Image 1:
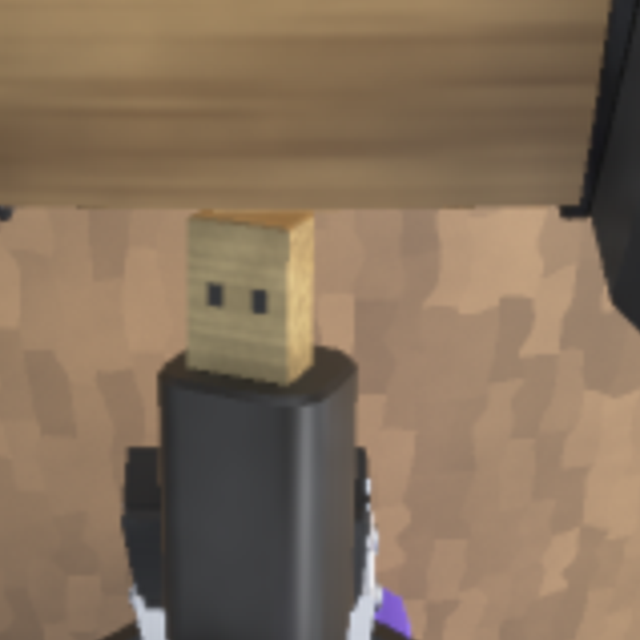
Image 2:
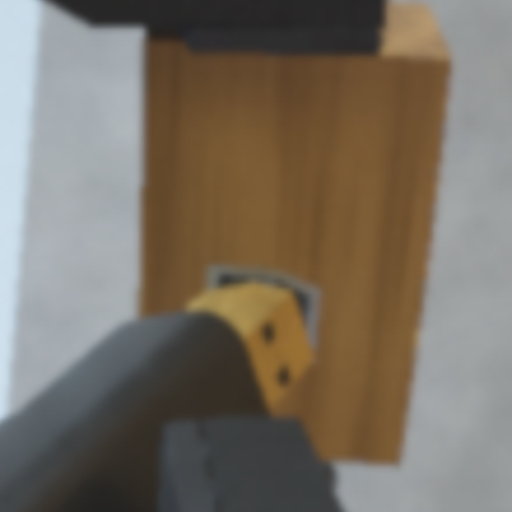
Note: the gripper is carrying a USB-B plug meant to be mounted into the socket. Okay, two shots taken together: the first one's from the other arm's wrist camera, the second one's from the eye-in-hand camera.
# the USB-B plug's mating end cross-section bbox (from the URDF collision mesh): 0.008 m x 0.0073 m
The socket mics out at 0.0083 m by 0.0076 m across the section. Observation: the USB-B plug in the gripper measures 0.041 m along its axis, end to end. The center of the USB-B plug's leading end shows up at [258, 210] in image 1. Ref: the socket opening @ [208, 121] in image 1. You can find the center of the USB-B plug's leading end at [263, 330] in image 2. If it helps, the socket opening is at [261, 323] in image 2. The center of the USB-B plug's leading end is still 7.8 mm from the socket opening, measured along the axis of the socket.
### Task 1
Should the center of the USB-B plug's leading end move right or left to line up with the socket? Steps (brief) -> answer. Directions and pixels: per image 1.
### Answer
Tip at [258, 210], socket at [208, 121]
Gap along the axis ≈ 7.8 mm
Pushed straight in, it lands at [257, 121]
Its miss has a component of 49.0 px right
Scale that way ≈ 14.42 px/mm
Offset = 49.0 / 14.42 = 3.4 mm
Answer: left

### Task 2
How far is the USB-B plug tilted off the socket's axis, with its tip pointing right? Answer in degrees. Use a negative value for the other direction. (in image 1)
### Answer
1

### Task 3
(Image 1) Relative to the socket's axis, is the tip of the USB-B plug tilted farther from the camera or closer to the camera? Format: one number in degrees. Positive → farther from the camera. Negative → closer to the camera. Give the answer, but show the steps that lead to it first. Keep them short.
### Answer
Tip at [258, 210]
30 mm back along its center line: [258, 567]
If it were straight, that would be at [261, 475]
The difference has a component of 110.2 px closer to the camera
At about 9.17 px/mm, that's 110.2 / 9.17 = 12.0 mm
Its rear end leans asin(12.0 / 30) = 24° that way, so its tip points farther from the camera
Answer: 24

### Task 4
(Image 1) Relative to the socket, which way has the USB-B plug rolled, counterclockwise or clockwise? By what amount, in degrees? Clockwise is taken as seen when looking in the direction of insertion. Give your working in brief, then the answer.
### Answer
Across its tip, its midline runs from [209, 204] to [309, 216]
Matched to the socket, that would run from [203, 209] to [313, 210]
So it's rolled about 24° counterclockwise
Answer: counterclockwise, 24°
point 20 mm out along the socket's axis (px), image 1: [216, 330]
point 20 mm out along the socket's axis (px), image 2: [261, 452]
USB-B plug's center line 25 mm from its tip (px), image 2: [107, 487]
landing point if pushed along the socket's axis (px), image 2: [263, 286]
